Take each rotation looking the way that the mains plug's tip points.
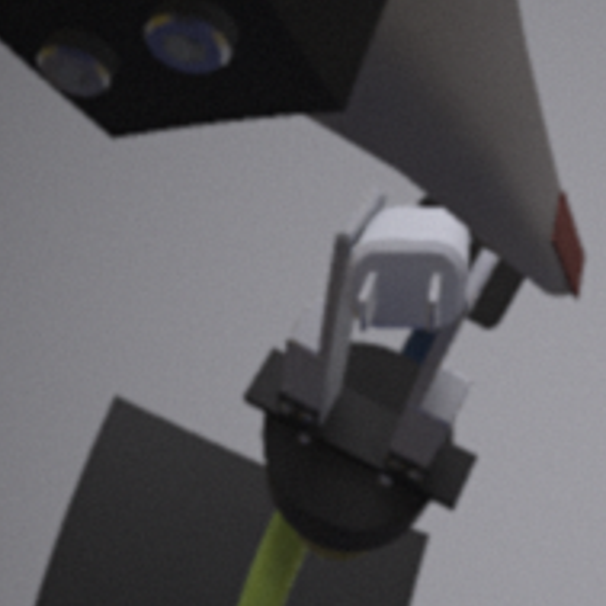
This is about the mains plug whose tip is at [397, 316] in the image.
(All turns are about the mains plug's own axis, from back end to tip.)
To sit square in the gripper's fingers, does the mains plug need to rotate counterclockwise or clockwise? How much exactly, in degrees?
counterclockwise, 25°
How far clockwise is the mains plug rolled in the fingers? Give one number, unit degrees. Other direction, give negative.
25
